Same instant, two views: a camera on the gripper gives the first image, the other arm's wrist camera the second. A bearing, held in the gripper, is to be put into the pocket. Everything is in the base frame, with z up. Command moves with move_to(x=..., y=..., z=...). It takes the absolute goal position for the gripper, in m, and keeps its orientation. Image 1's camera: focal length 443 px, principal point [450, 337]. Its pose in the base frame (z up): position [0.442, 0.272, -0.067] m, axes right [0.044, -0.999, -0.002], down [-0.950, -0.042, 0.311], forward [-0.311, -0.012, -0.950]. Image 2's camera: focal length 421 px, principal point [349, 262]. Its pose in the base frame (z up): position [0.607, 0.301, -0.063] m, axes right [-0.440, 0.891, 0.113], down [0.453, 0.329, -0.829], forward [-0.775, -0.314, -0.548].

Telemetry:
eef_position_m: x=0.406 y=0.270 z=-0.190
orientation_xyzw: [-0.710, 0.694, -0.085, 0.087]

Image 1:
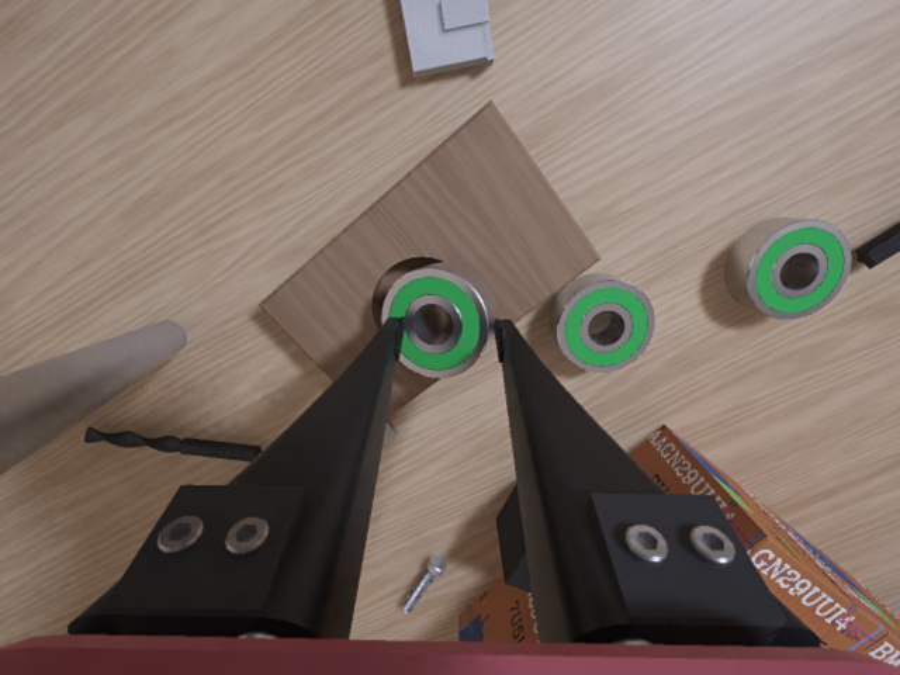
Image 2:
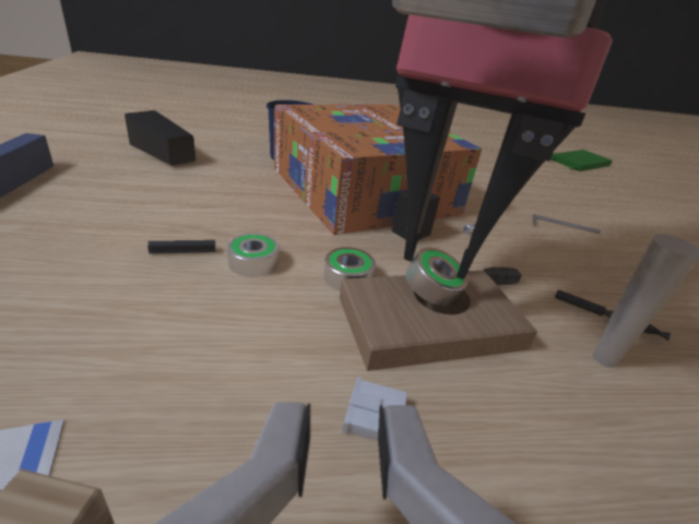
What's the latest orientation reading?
[-0.710, 0.694, -0.085, 0.087]
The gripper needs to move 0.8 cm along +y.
move_to(x=0.406, y=0.278, z=-0.190)
